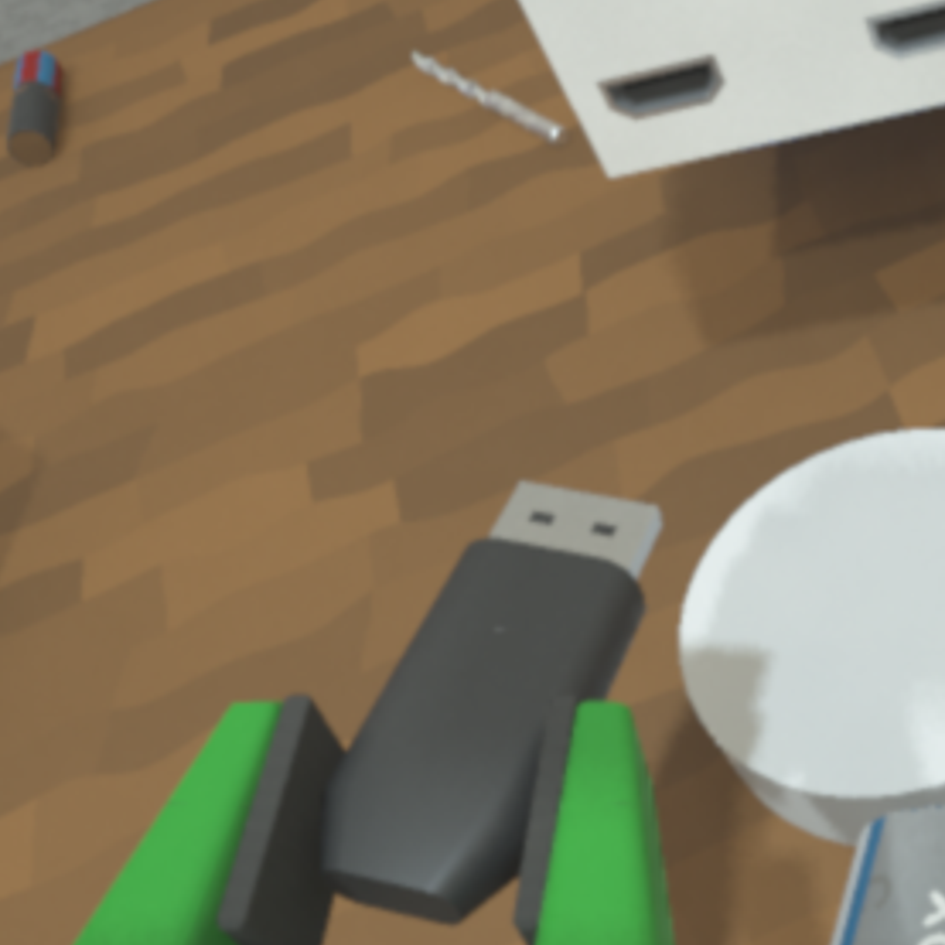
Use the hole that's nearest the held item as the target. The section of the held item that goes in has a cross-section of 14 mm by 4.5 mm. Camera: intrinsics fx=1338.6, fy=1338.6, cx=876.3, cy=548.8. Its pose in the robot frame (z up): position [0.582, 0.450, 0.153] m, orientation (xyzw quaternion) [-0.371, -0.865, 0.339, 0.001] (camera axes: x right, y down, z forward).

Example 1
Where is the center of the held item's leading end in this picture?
[593, 507]
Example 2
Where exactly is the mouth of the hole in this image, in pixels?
[664, 90]
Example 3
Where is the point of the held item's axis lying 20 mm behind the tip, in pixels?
[509, 670]
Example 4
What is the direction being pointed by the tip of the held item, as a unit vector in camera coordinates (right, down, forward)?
[0.23, -0.73, 0.64]
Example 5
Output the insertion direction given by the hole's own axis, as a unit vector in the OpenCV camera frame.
[0.00, -0.80, 0.61]
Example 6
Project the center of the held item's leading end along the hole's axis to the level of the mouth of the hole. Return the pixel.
[663, 81]
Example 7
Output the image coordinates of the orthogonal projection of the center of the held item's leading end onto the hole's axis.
[594, 515]
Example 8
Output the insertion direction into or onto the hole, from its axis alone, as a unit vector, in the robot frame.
[-0.66, -0.75, 0.00]
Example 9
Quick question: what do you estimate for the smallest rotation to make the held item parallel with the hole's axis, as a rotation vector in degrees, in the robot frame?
[-5, 5, 12]
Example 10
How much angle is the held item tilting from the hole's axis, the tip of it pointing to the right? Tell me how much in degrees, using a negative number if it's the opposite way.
+14
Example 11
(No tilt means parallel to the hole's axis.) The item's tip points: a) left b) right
b
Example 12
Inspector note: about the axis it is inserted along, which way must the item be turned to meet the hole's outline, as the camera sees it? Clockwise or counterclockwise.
counterclockwise
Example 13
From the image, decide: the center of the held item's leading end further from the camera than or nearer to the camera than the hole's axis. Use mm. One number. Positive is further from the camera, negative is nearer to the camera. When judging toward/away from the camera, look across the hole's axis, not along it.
-1.2
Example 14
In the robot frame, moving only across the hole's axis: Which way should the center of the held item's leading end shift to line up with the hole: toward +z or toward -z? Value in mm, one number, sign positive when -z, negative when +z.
+1.1
